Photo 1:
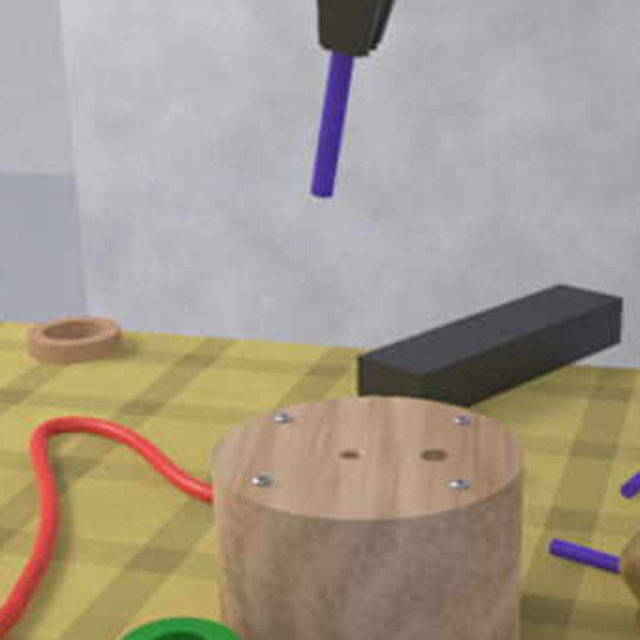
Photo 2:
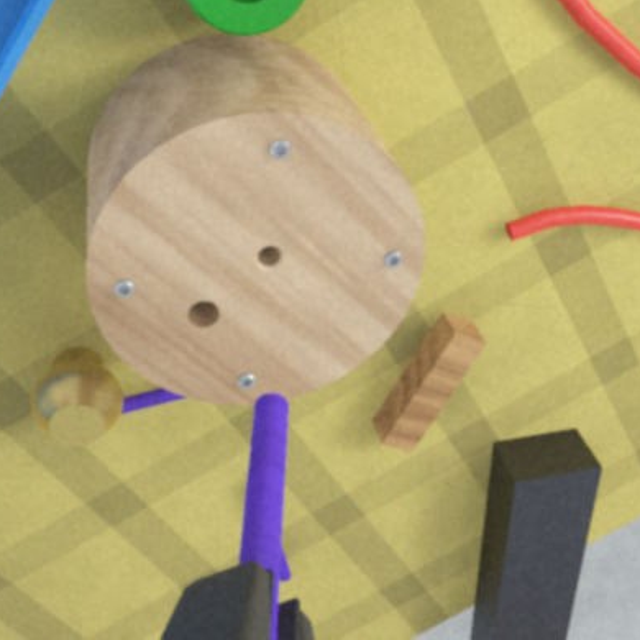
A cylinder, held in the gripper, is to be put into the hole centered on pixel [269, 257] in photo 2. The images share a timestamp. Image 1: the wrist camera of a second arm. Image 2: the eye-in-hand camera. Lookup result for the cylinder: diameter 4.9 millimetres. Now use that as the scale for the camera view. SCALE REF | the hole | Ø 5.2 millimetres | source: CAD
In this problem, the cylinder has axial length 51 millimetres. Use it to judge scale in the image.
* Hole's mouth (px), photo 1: (351, 453)
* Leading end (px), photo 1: (321, 194)
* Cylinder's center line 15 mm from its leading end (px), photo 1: (332, 124)
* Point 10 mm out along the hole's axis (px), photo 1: (350, 415)
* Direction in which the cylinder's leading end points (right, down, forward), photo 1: [-0.15, 0.86, 0.49]
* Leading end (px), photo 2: (271, 405)
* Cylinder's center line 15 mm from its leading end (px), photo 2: (265, 486)
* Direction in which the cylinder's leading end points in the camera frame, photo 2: [0.02, -0.54, 0.84]
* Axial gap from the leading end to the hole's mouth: 67.5 mm
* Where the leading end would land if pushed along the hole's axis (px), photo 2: (217, 191)
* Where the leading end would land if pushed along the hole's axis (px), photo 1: (329, 488)
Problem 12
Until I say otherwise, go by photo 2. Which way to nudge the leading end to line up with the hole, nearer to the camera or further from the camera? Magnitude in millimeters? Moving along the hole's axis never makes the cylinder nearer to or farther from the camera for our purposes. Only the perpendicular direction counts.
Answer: Further, 19.2 mm
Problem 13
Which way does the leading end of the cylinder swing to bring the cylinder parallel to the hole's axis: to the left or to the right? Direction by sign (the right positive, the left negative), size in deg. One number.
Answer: -13
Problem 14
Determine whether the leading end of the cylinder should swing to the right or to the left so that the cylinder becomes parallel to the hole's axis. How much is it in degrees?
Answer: Left, 13°
